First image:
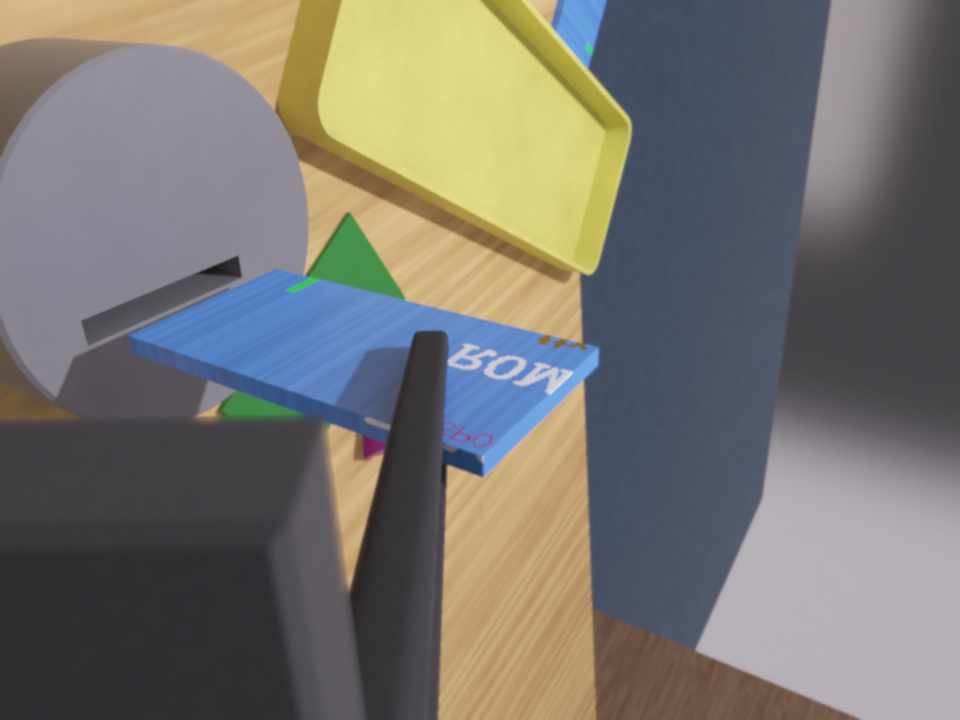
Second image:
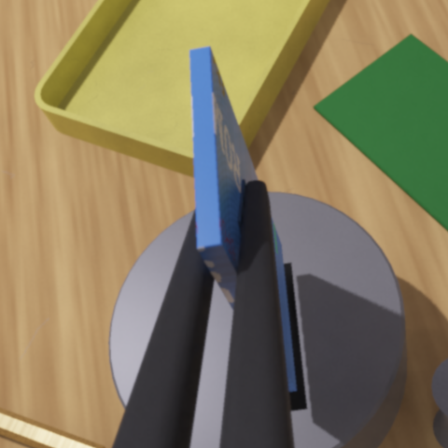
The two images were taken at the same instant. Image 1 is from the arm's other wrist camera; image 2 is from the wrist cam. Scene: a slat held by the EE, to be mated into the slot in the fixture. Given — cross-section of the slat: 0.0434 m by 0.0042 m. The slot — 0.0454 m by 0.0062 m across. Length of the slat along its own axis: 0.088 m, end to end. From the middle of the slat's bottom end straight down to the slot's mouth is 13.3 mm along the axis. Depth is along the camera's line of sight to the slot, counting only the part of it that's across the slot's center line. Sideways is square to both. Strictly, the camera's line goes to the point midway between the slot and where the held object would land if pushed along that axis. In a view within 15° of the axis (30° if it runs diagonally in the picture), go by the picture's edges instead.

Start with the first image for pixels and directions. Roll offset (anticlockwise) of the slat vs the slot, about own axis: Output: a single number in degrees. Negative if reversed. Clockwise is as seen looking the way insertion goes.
0
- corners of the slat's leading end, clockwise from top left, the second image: (267, 247), (281, 244), (296, 390), (281, 393)
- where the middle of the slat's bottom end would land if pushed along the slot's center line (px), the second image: (288, 331)
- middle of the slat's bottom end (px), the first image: (209, 307)
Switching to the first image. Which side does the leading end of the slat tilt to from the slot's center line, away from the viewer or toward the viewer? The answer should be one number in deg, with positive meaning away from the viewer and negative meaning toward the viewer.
0
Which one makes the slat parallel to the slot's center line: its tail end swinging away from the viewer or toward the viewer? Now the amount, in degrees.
0 deg
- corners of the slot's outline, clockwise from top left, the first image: (80, 320), (238, 255), (242, 277), (88, 346)
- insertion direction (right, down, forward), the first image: [-0.85, -0.23, 0.48]
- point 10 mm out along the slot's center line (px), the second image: (283, 321)
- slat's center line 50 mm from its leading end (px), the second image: (246, 234)
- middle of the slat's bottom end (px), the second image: (281, 315)
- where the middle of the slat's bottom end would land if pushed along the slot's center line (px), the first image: (171, 296)
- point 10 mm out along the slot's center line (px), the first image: (197, 305)
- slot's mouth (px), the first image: (169, 297)
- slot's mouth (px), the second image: (288, 333)
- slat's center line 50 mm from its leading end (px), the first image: (379, 357)
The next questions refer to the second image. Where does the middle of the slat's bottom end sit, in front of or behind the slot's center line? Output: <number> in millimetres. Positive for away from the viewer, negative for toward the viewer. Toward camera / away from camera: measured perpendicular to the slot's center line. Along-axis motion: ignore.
+0.5
